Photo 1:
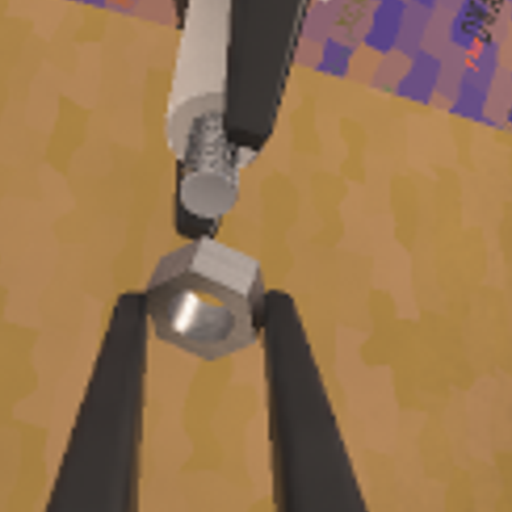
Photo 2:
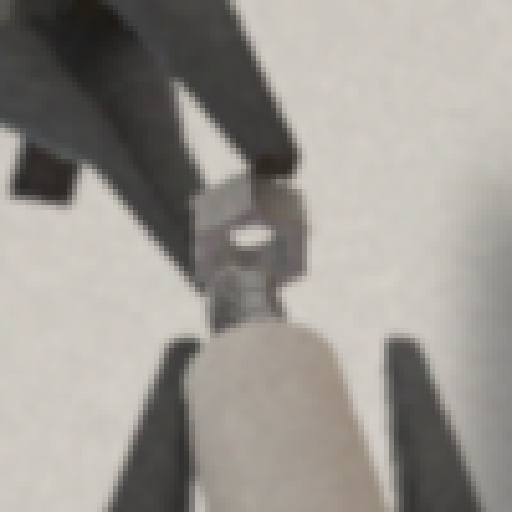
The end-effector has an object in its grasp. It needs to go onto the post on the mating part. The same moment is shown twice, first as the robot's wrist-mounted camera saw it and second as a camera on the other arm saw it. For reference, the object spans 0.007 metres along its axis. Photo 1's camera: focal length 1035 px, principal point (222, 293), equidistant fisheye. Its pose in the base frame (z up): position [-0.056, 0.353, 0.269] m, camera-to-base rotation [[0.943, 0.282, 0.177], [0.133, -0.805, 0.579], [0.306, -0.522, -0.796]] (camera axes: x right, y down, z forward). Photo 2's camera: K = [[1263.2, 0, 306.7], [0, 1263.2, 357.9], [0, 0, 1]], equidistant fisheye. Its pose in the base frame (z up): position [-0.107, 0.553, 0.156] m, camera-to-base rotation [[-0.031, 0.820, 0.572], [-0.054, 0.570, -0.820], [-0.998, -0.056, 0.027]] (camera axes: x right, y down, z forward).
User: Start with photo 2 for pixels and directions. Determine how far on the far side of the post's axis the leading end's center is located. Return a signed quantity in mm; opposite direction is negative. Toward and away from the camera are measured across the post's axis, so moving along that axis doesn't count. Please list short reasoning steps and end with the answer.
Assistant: Photo 2: leading end at (252, 255), post at (240, 296)
Photo 1: leading end at (214, 281), post at (208, 195)
Let g be the gap along the axis, d the offset away from photo 2's camera, and s the offset to the right in photo 2
s ≈ 2.3 mm
In photo 2 it looks 4.2 mm out along the axis: 0.54 g - 0.84 d + 0.01 s = 4.2
In photo 1 it looks 10.6 mm out along the axis: 0.59 g + 0.36 d + 0.72 s = 10.6
Solving: g = 13.1 mm, d = 3.4 mm
Final answer: 3.4
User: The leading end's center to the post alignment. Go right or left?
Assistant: Left
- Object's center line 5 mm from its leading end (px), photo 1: (204, 307)
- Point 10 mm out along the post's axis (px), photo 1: (202, 243)
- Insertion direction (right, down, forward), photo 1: [0.06, -0.66, 0.75]
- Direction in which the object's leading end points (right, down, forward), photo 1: [0.25, -0.64, 0.73]
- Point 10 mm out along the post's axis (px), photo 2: (228, 248)
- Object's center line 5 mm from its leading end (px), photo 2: (249, 228)
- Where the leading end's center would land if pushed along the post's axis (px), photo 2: (269, 316)
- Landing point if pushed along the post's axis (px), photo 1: (220, 218)
